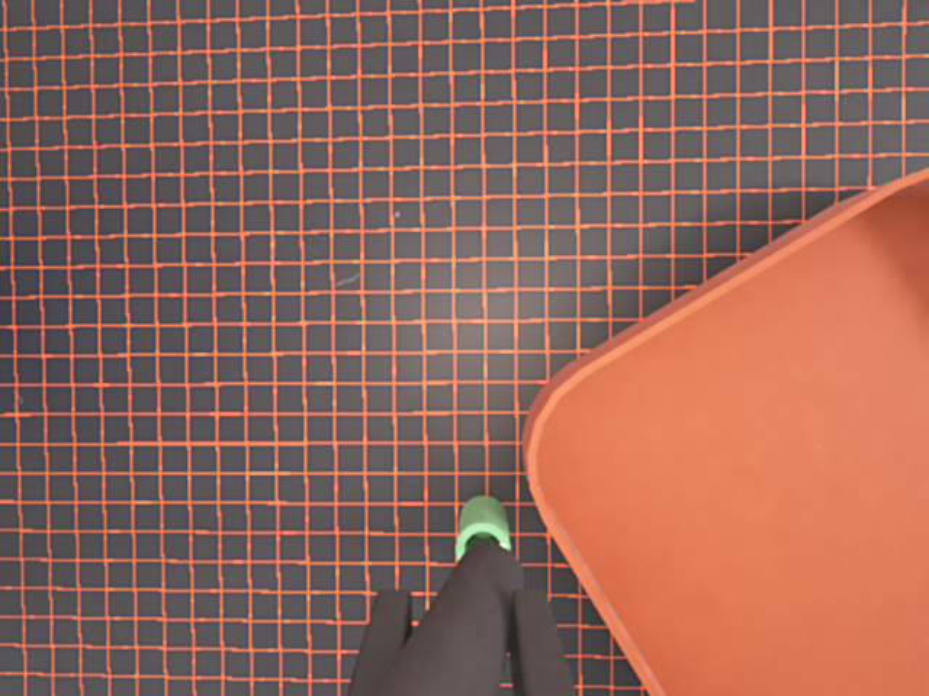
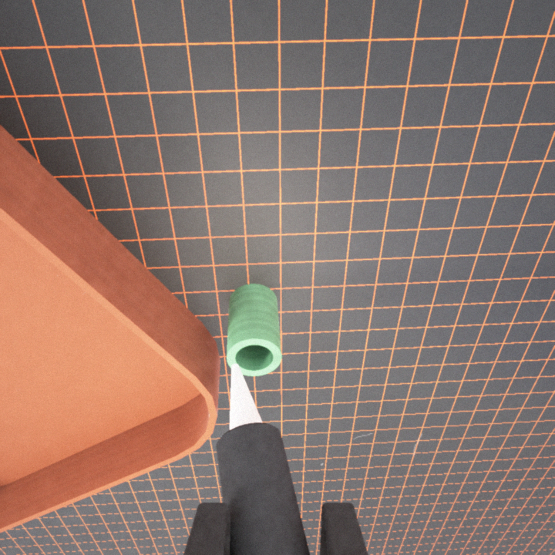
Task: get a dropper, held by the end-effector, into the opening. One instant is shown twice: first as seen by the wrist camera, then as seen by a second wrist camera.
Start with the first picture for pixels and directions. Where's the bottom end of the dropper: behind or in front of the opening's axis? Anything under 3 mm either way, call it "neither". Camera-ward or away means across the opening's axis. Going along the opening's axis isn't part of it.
neither
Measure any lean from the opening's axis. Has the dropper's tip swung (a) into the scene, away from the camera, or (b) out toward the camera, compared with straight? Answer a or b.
a
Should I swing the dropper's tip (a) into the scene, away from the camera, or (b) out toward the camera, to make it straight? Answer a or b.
b
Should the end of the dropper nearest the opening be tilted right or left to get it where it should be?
left
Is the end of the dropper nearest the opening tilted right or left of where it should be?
right
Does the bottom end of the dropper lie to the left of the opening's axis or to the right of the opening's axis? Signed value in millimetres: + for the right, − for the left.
6
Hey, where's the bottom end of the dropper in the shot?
[502, 547]
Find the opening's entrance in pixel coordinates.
[482, 550]
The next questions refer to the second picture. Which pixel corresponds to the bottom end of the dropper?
[235, 365]
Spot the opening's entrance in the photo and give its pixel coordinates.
[254, 358]
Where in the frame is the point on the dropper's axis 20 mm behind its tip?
[246, 426]
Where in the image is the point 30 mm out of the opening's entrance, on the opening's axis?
[256, 448]
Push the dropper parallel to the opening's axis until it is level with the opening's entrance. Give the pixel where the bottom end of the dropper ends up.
[235, 362]
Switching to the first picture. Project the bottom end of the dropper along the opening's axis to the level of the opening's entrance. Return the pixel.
[502, 545]
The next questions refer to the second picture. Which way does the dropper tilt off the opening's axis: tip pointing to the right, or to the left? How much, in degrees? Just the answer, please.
9 degrees left
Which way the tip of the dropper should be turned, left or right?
It should be turned to the right.
